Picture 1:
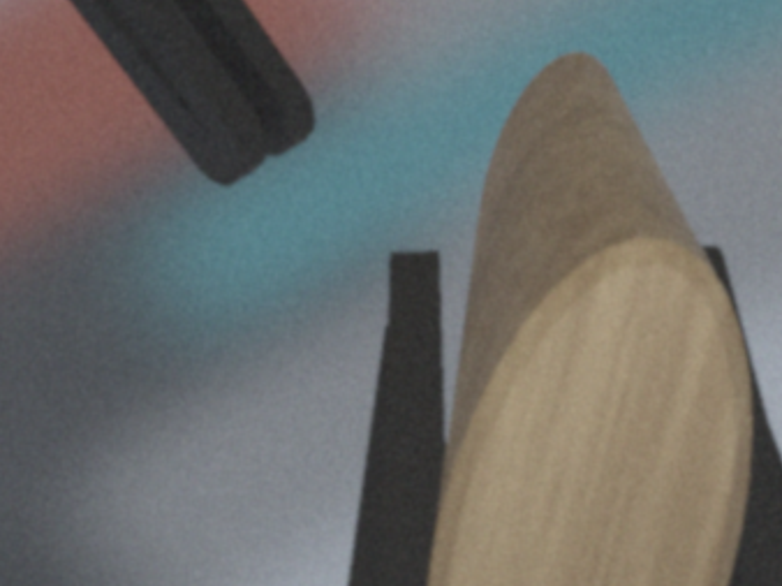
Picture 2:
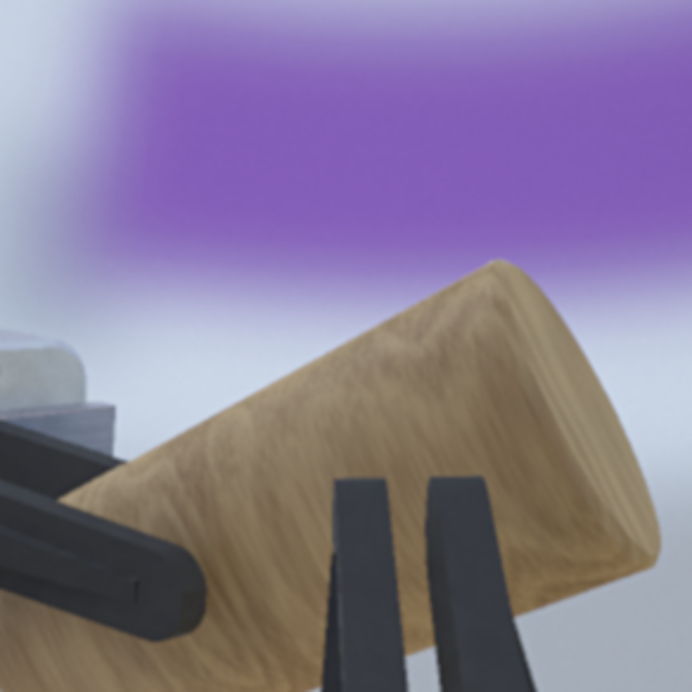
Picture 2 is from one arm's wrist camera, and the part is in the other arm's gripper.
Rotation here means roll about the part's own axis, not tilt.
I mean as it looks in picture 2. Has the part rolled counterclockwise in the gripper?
Yes
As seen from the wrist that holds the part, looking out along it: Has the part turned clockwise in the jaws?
Yes
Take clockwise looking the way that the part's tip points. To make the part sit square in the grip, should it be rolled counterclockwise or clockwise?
Counterclockwise
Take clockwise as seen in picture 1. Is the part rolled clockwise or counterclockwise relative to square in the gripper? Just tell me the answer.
Clockwise
